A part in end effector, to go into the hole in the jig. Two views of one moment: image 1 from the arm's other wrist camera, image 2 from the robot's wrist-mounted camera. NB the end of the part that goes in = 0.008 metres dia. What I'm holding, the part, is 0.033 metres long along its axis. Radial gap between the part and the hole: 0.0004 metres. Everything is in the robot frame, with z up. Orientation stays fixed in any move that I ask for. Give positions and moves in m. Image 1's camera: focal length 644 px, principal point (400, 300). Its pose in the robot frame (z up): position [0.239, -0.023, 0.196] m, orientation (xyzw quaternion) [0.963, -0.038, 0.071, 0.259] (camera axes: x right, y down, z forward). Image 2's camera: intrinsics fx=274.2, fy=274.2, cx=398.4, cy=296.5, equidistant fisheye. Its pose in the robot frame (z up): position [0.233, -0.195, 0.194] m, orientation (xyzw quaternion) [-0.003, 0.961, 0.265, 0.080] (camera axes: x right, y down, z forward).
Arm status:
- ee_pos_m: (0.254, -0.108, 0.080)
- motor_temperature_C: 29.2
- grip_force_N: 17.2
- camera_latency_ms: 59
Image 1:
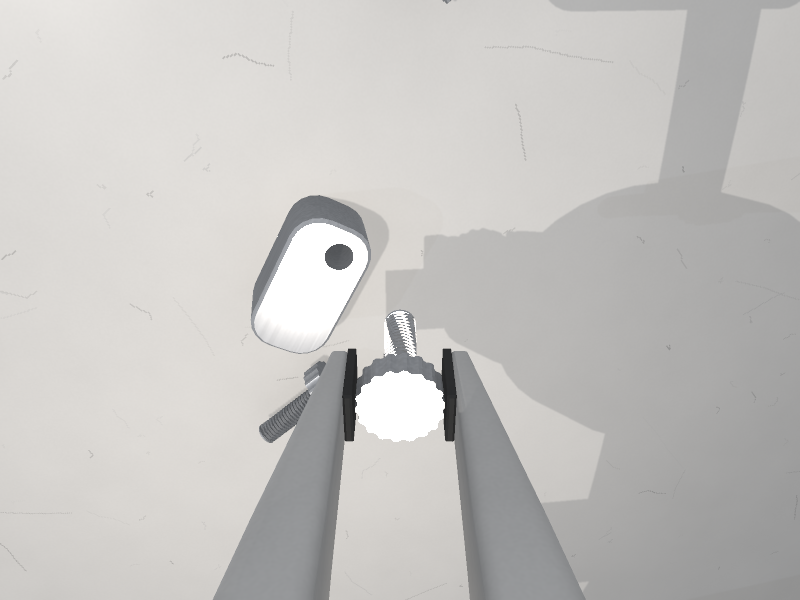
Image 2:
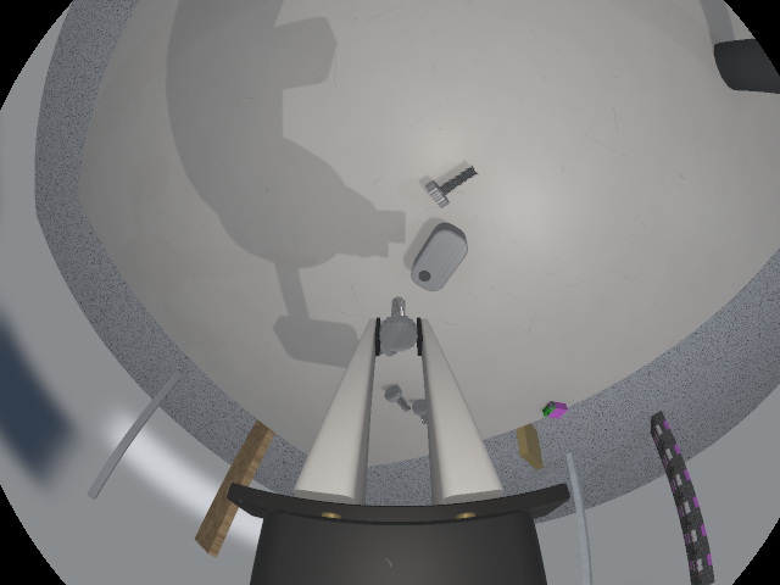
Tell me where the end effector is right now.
(0.254, -0.108, 0.080)

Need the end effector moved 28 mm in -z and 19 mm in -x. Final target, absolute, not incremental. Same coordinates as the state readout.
(0.235, -0.108, 0.052)
